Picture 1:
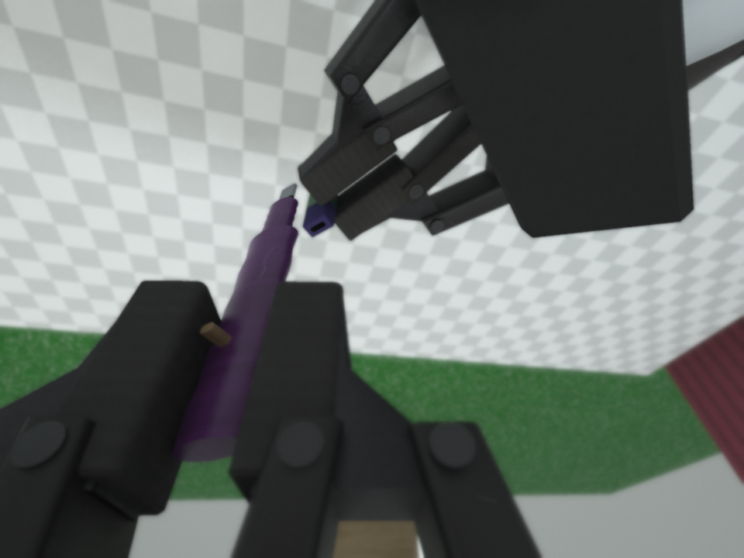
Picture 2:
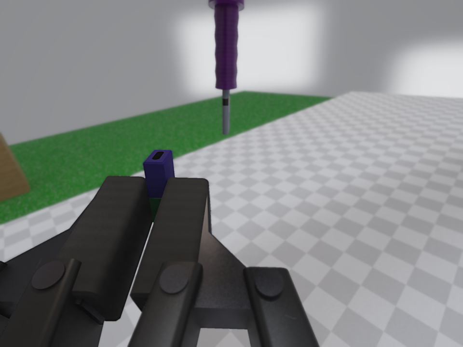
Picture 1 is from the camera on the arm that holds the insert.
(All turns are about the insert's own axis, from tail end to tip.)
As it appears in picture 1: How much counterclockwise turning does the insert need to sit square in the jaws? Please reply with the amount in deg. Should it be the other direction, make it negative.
-30

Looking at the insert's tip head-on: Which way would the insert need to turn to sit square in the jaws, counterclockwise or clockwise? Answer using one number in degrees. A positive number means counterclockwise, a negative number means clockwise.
30

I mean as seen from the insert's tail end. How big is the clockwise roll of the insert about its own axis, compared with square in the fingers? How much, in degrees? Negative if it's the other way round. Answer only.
-30
